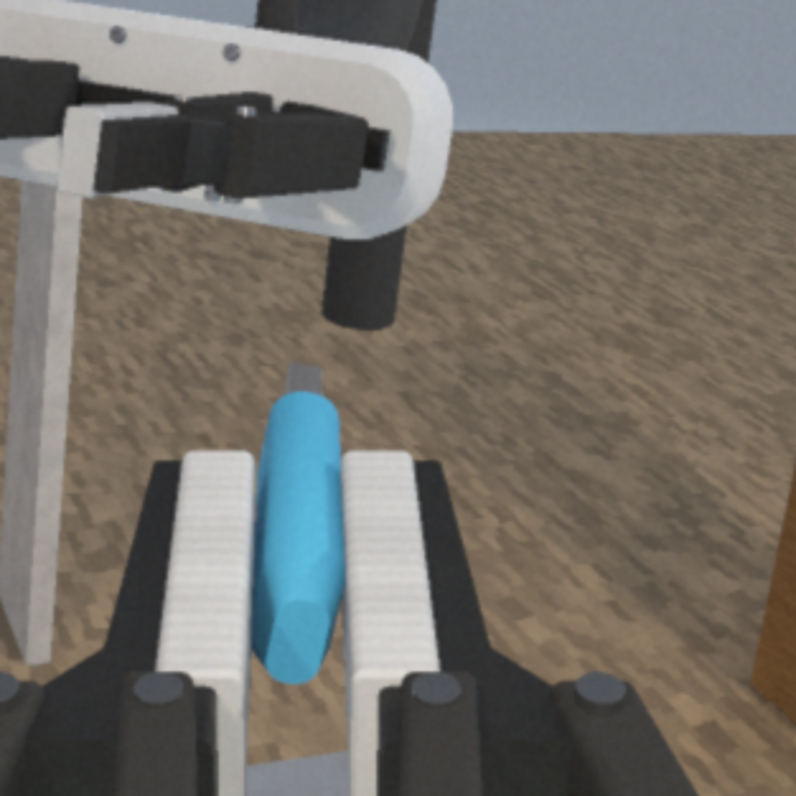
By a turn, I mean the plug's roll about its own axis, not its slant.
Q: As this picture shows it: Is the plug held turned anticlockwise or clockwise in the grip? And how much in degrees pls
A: 11° clockwise
